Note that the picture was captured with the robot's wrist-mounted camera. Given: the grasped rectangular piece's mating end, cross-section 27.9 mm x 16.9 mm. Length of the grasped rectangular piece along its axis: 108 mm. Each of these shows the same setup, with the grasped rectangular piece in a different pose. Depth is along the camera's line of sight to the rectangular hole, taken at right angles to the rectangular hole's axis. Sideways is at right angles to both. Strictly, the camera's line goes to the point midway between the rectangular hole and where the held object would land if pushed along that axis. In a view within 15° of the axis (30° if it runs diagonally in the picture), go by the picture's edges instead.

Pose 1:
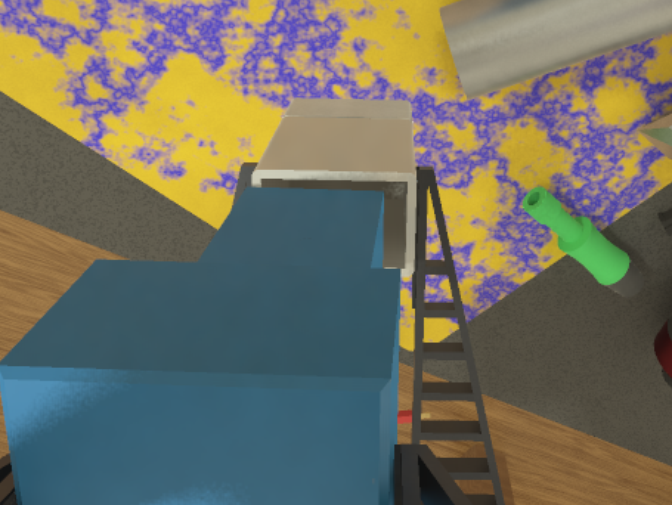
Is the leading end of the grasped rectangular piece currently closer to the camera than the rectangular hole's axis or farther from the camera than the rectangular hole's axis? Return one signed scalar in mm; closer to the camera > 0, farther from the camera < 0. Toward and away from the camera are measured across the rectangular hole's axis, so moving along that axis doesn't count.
-1.2
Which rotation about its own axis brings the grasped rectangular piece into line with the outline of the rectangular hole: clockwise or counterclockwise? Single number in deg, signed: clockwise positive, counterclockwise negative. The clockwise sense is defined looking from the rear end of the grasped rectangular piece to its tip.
0
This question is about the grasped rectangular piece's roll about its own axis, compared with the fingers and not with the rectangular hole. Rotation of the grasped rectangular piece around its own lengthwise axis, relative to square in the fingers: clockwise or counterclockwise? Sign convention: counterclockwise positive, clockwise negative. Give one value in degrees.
0
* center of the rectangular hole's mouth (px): (334, 224)
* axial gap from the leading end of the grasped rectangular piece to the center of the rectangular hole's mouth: 0.7 mm

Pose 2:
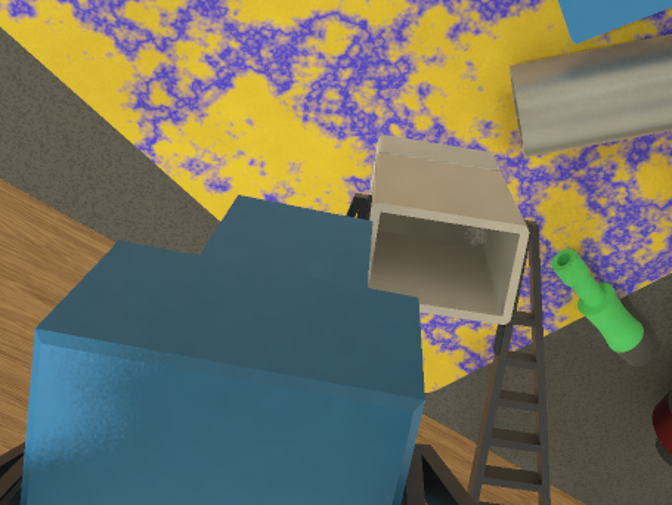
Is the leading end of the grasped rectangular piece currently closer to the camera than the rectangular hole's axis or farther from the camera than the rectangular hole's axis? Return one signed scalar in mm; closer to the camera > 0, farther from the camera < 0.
2.8
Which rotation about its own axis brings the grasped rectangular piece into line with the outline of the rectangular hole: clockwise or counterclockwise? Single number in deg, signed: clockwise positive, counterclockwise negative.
-2
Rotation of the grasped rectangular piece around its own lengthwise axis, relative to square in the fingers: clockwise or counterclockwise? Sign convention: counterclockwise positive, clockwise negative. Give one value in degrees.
-10
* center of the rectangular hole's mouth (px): (442, 265)
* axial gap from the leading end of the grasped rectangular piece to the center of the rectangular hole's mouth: 2.9 mm

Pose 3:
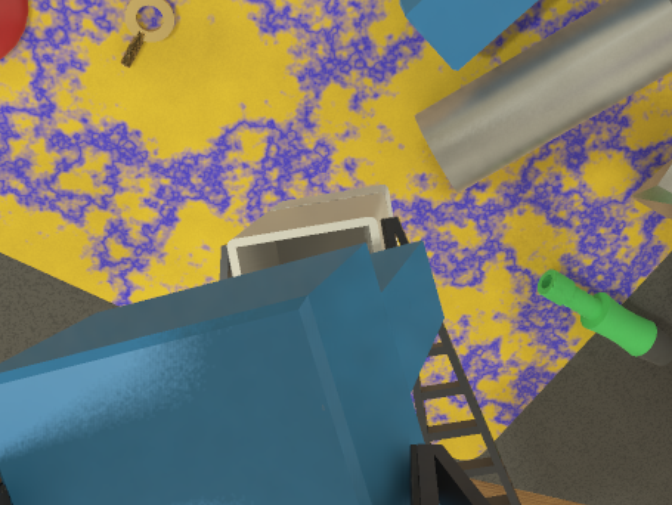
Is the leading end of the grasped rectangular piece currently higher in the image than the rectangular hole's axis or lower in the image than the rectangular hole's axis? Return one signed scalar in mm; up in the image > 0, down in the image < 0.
-1.3
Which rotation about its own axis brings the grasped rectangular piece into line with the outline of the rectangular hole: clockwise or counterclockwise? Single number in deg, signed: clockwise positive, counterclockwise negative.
6
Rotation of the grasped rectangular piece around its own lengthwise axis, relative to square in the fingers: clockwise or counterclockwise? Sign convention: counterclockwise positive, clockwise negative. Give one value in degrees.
17
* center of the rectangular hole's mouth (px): (310, 278)
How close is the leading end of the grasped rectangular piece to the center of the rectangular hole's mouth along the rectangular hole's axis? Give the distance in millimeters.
Hard to tell when looking along the axis: probably 5 to 28 mm. A side view would settle it.

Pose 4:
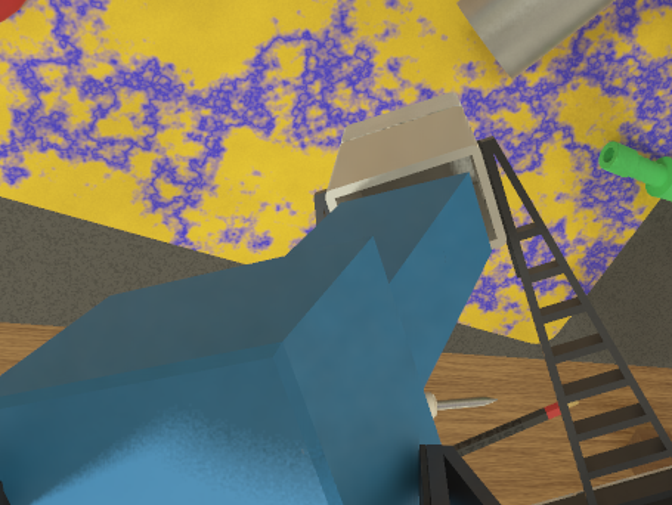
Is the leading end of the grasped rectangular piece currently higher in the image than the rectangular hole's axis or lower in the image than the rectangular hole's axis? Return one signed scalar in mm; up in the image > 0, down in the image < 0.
0.3
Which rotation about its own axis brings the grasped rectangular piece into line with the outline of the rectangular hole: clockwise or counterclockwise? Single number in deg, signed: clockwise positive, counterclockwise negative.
-1
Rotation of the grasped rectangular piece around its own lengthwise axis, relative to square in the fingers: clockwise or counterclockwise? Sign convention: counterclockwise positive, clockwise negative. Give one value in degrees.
19
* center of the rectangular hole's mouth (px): (416, 218)
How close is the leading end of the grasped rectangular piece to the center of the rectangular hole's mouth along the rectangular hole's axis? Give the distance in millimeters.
Hard to tell when looking along the axis: probably 0 to 22 mm. A side view would settle it.

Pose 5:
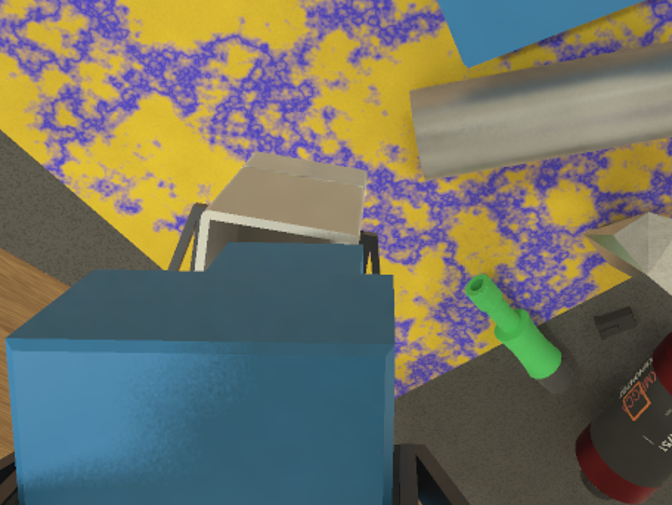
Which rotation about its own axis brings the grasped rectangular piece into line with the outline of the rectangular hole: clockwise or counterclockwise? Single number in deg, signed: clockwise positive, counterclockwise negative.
9
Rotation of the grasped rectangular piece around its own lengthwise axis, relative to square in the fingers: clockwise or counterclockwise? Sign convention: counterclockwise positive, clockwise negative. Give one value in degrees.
0
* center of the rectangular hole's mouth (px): (274, 273)
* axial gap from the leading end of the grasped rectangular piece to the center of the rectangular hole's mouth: 3.9 mm
